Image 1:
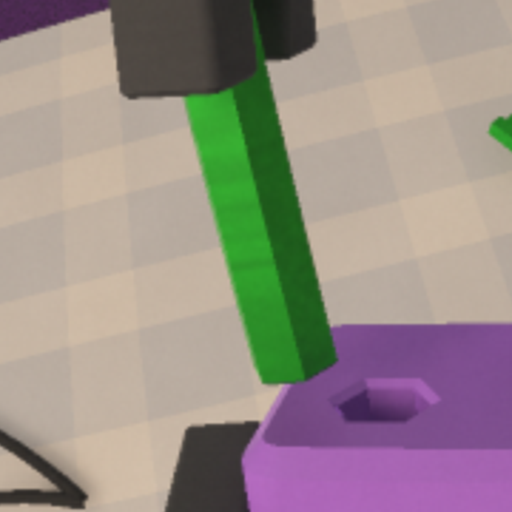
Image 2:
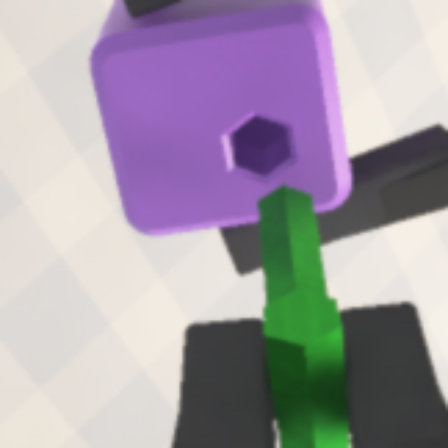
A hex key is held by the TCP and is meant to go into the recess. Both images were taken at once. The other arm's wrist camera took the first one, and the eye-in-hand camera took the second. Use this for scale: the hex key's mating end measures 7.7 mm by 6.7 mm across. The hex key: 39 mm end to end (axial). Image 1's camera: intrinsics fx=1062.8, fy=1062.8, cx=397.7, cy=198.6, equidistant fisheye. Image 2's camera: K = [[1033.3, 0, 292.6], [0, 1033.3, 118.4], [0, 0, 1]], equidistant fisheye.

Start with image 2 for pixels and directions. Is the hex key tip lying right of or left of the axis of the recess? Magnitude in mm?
2.6 mm right
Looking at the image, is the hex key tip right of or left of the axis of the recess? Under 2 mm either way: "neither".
Right
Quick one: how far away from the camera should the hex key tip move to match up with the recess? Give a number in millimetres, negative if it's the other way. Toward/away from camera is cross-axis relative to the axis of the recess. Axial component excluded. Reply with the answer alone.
-6.6
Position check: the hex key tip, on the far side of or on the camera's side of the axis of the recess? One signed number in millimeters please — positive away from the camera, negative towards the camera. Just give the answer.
6.6
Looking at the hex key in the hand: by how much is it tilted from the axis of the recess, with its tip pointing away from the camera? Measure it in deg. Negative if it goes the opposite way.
-8
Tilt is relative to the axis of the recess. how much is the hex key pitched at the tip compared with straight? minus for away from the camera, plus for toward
+8°
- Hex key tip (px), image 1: x=296, y=369
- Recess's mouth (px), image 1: x=383, y=399
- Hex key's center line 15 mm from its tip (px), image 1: x=253, y=201
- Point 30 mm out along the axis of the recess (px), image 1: x=353, y=51
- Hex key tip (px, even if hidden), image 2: x=285, y=208
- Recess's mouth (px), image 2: x=260, y=148
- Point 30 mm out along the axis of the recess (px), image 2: x=265, y=270
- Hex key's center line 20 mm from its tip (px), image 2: x=298, y=312
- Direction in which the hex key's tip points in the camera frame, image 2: [-0.07, -0.49, 0.87]
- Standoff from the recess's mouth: 3.8 mm
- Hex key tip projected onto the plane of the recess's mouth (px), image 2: x=284, y=195
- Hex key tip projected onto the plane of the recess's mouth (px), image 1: x=301, y=408
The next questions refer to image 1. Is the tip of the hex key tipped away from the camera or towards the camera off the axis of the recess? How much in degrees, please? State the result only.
1 deg towards
